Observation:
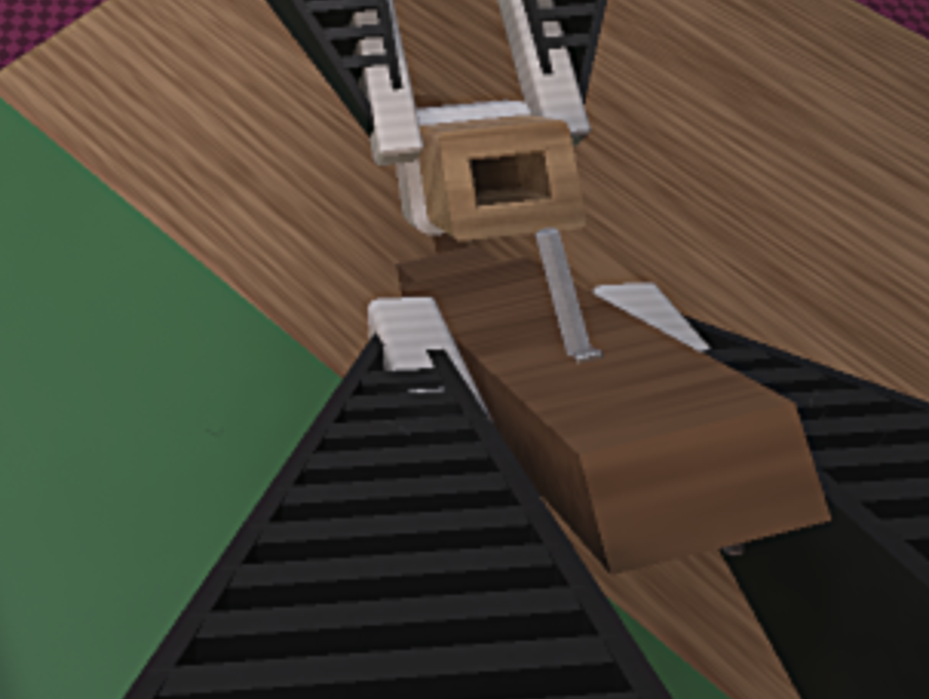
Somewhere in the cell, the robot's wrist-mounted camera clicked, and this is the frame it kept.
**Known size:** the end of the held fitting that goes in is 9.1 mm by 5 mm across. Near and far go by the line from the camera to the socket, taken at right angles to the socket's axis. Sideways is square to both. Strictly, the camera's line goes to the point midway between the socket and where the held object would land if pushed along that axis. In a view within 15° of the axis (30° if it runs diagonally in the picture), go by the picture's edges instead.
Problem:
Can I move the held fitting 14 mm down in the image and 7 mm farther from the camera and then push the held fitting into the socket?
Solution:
No. That move goes the wrong way. Twist the held fitting 6 degrees clockwise, as seen from its tail end. Move the held fitting 14 mm up in the image and 7 mm farther from the camera. Then push it straight in.

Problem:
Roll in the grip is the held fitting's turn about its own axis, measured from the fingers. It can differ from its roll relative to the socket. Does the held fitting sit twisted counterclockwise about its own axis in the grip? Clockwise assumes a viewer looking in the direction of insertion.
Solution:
yes

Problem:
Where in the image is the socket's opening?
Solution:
[512, 179]

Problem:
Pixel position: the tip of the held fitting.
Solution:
[440, 278]

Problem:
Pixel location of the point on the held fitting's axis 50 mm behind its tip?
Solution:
[623, 423]

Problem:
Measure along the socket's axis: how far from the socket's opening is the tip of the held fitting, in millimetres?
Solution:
13 mm

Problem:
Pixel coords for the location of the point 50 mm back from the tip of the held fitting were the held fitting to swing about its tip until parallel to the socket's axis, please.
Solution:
[623, 423]

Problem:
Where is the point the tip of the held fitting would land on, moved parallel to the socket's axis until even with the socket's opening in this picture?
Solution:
[413, 258]
